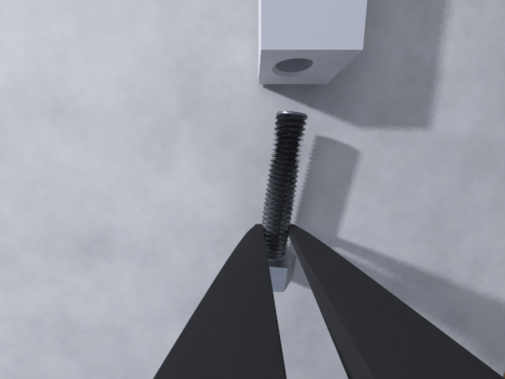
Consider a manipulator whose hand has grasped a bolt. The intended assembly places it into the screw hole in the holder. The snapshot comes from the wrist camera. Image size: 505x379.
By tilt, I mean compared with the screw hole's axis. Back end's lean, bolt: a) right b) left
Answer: b

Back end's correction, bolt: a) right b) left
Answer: a

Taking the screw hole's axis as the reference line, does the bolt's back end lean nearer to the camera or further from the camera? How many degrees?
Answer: further, 1.6°

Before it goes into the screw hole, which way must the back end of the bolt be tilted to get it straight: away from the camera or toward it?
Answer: The back end must be tilted 1.6° toward the camera.

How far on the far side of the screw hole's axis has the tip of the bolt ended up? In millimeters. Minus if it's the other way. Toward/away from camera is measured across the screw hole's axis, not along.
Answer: 2.0

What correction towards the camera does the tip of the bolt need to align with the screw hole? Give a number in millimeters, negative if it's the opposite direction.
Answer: 2.0

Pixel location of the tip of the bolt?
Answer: (291, 114)

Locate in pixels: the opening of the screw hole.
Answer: (293, 68)

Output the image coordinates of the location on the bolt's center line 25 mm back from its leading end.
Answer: (285, 155)

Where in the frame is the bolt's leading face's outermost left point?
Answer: (276, 112)

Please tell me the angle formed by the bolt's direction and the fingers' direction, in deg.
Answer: 92.8°

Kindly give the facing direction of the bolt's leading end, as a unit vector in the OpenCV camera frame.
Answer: [0.11, -0.97, -0.22]

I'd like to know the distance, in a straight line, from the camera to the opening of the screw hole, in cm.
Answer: 13.6 cm

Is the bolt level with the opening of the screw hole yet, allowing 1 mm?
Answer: no

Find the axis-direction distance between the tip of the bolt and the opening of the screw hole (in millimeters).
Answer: 24.4 mm

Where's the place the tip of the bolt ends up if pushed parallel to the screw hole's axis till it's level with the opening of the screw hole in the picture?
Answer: (293, 70)

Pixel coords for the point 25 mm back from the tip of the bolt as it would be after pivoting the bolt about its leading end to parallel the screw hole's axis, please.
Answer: (290, 156)
